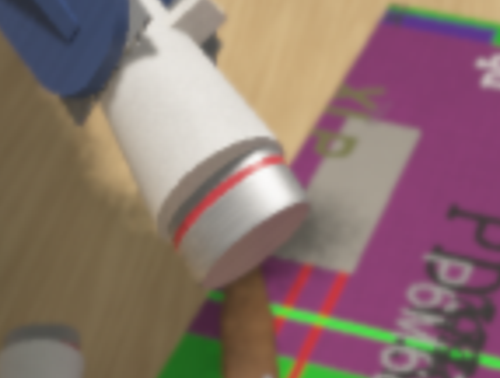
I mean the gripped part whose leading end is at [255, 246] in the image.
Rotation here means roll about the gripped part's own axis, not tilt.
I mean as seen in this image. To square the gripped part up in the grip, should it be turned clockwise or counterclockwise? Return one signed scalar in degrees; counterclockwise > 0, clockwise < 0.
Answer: 17
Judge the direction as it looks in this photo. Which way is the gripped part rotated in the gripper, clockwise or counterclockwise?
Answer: clockwise
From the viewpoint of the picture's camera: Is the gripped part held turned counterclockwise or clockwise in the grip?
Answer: clockwise
